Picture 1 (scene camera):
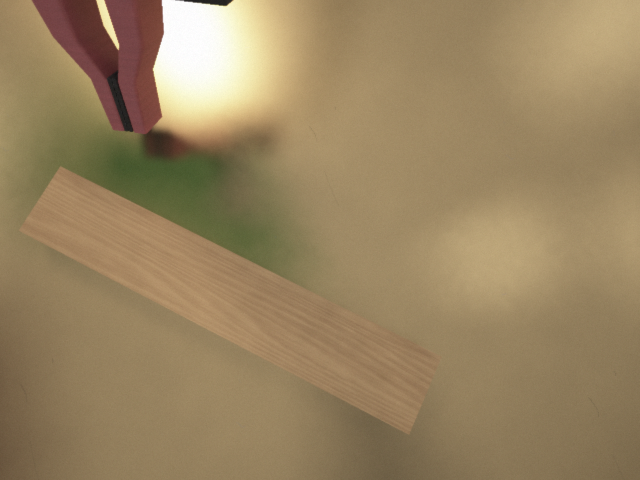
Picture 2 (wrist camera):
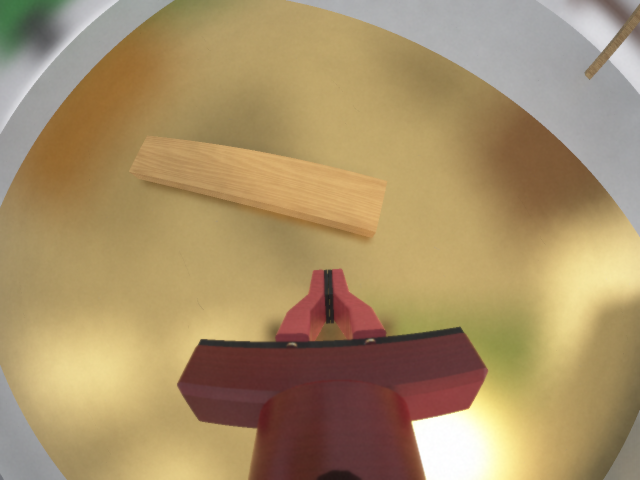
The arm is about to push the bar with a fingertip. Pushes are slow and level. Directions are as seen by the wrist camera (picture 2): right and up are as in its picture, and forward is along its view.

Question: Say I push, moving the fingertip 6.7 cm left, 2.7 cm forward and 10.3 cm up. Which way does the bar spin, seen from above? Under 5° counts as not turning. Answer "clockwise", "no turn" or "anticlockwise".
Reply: anticlockwise
